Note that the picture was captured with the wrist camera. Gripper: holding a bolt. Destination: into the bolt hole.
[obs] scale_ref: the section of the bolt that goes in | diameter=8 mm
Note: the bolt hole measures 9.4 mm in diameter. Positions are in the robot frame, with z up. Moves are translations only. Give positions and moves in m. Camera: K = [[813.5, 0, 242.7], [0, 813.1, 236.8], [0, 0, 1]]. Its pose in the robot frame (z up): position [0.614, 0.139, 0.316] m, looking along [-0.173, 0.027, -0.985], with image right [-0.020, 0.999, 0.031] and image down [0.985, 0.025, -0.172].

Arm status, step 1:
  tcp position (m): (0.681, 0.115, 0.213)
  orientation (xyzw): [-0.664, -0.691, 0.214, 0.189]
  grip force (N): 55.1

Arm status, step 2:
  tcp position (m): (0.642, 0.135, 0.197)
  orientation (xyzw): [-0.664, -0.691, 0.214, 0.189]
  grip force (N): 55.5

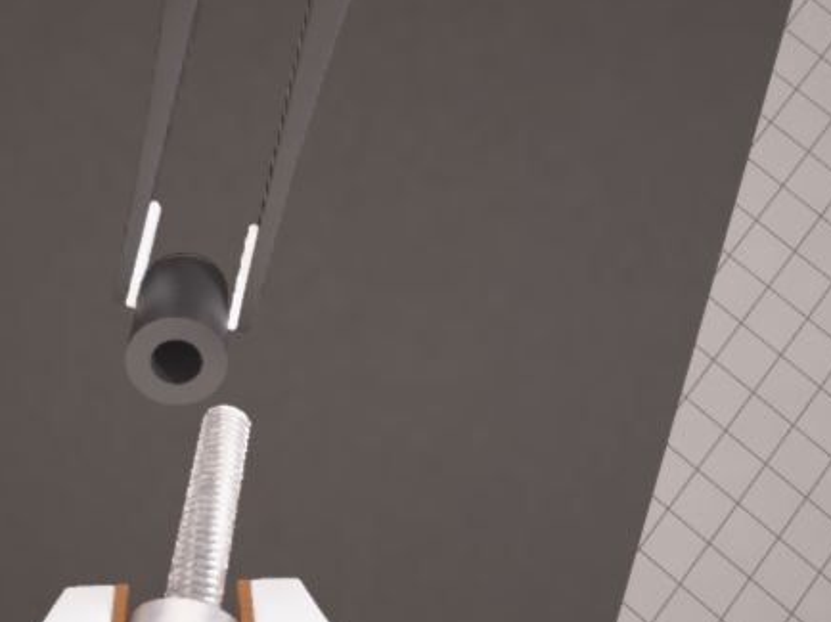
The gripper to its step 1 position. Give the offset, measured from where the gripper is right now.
(0.039, -0.020, 0.016)

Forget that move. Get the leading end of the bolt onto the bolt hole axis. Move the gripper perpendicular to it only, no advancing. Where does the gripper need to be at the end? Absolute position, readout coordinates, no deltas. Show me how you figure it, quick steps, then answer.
Now at (0.642, 0.135, 0.197)
Move by (-0.003, -0.009, 0.002)
x: 0.642 - 0.003 = 0.639
y: 0.135 - 0.009 = 0.126
z: 0.197 + 0.002 = 0.199
So: (0.639, 0.126, 0.199)

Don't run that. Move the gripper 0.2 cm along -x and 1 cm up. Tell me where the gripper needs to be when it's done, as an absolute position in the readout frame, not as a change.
(0.640, 0.135, 0.207)

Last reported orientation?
[-0.664, -0.691, 0.214, 0.189]
